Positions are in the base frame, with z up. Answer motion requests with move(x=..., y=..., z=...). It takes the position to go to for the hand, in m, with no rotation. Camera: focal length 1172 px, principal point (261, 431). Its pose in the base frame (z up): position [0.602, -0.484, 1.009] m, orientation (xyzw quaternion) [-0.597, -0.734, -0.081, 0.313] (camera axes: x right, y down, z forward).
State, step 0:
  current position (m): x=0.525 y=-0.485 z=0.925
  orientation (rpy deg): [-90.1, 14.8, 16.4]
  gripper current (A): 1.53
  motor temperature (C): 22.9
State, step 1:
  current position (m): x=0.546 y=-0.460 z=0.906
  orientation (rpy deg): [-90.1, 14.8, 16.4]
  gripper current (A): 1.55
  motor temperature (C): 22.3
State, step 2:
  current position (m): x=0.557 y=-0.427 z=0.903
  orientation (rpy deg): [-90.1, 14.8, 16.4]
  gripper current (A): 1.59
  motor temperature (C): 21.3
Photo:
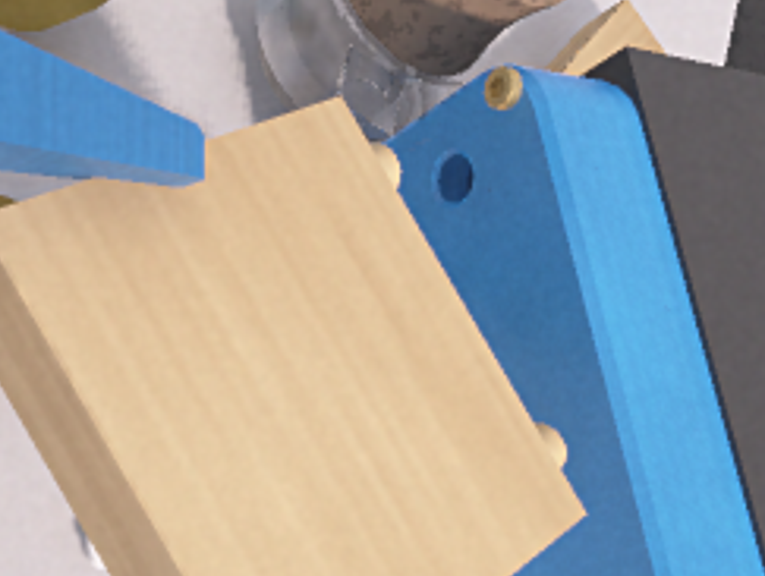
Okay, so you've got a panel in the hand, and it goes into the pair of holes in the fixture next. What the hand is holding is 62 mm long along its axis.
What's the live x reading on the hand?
0.557
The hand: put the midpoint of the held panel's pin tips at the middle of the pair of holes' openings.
move(x=0.546, y=-0.411, z=0.889)
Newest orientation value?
[-90.1, 14.8, 16.4]
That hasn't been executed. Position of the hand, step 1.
x=0.546 y=-0.460 z=0.906
